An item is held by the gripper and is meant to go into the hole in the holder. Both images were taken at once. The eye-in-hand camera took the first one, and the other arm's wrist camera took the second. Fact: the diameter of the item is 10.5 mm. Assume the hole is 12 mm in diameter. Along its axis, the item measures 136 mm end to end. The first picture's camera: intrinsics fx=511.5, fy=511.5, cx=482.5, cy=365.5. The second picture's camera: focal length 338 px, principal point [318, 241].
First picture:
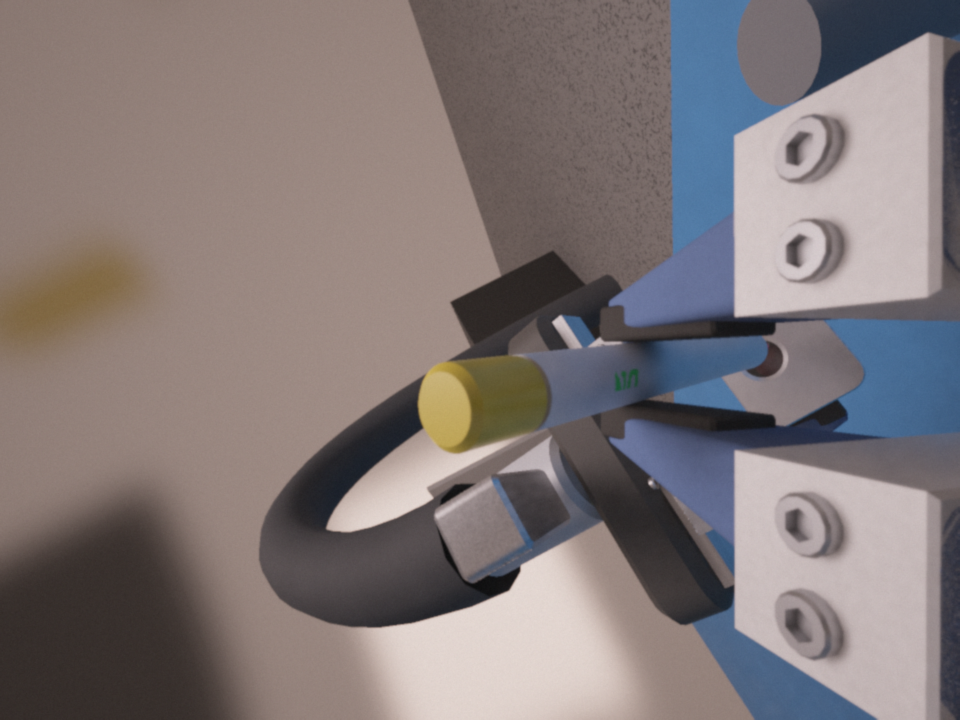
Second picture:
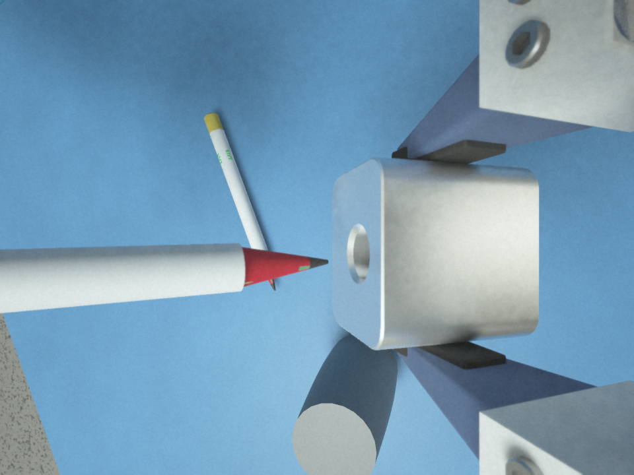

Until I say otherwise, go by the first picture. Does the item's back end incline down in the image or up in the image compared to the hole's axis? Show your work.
Leading end at [767, 345]
50 mm back along its center line: [710, 356]
If it were straight, that would be at [751, 336]
The difference has a component of 19.2 px down in the image
At about 4.36 px/mm, that's 19.2 / 4.36 = 4.4 mm
Its back end leans asin(4.4 / 50) = 5° that way, so its leading end points up in the image
Answer: down
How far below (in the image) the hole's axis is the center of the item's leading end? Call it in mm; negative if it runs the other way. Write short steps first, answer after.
Leading end at [767, 345], hole at [761, 358]
Gap along the axis ≈ 6.3 mm
Pushed straight in, it lands at [769, 346]
Its miss has a component of 12.4 px up in the image
Scale that way ≈ 3.15 px/mm
Offset = 12.4 / 3.15 = 3.9 mm
Answer: -3.9
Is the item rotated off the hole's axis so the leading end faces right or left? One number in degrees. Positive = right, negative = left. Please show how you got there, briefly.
Leading end at [767, 345]
50 mm back along its center line: [710, 356]
If it were straight, that would be at [751, 336]
The difference has a component of 41.6 px left
At about 4.81 px/mm, that's 41.6 / 4.81 = 8.6 mm
Its back end leans asin(8.6 / 50) = 10° that way, so its leading end points right
Answer: 10
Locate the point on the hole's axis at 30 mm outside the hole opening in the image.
[752, 356]
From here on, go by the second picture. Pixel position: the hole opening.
[357, 253]
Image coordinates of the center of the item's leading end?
[327, 261]
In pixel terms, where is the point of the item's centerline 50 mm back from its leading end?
[82, 276]
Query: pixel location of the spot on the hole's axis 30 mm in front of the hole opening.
[228, 255]
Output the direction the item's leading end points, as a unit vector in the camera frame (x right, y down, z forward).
[0.89, -0.03, 0.45]
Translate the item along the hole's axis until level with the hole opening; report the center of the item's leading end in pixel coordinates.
[351, 261]
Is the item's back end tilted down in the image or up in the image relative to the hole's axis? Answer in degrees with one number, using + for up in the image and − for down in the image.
-2
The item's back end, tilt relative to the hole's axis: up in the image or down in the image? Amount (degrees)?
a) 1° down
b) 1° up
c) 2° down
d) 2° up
c
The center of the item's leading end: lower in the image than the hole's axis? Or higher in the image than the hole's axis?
lower
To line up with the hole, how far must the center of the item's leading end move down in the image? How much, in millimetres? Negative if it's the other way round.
-1.8
